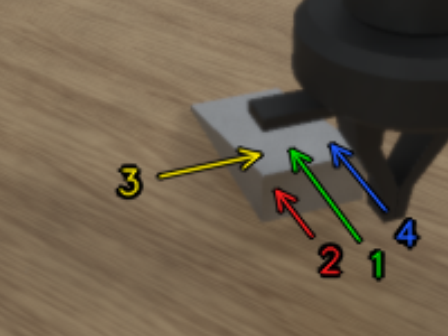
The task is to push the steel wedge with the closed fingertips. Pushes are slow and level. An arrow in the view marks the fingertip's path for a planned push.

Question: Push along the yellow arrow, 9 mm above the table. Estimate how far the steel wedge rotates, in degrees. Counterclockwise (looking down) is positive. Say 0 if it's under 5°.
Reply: 0

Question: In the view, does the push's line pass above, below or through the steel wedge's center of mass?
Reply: Through it

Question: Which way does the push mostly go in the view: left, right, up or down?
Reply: right

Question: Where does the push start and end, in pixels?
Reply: From (159, 176) to (259, 155)
